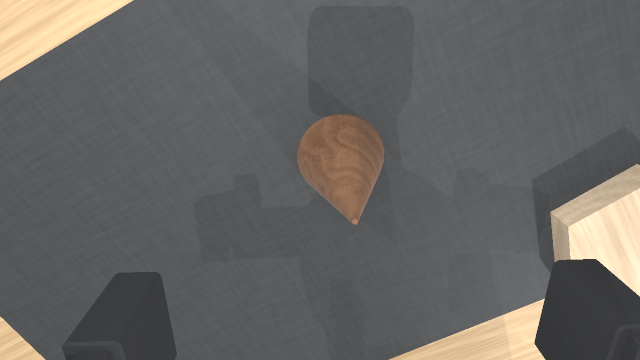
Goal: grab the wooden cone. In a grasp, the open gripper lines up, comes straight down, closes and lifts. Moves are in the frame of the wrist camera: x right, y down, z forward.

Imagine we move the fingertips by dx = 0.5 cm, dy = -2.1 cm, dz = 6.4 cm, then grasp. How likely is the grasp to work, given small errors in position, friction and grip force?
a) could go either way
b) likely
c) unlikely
b

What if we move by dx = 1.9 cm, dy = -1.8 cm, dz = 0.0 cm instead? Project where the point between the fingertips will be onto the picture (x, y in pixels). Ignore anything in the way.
(434, 234)

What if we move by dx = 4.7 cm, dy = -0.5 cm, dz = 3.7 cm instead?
(487, 259)

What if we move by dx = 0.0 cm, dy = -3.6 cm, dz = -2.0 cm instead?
(366, 157)

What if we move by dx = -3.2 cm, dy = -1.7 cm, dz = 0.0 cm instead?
(225, 241)

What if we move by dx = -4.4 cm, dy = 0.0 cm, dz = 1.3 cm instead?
(194, 295)

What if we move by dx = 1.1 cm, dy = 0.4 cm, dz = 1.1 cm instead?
(394, 312)

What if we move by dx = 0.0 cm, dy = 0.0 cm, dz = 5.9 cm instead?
(343, 261)
